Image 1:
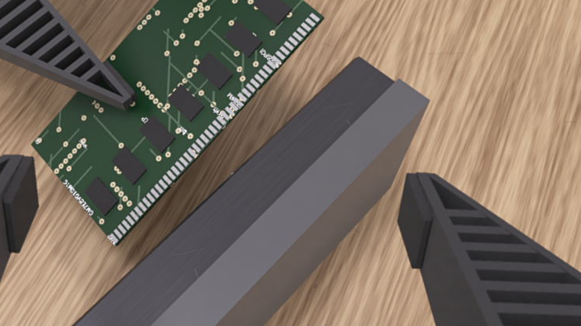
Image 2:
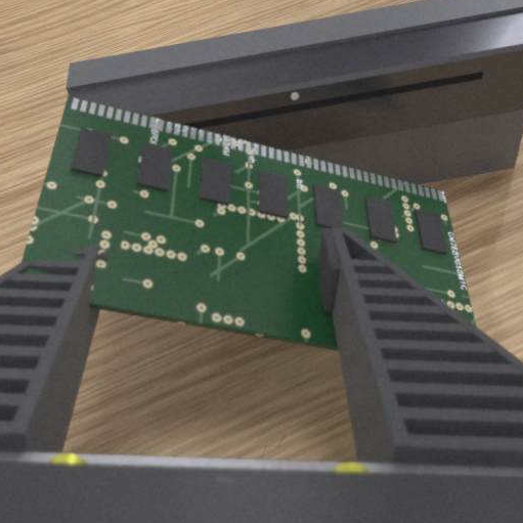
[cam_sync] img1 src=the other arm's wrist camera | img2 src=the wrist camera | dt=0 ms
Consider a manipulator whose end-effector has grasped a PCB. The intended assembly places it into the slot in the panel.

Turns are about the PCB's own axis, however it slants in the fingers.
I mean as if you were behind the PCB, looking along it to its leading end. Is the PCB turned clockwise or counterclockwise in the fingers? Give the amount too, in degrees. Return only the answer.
Clockwise, 16 degrees
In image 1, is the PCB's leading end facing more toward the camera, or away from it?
Toward
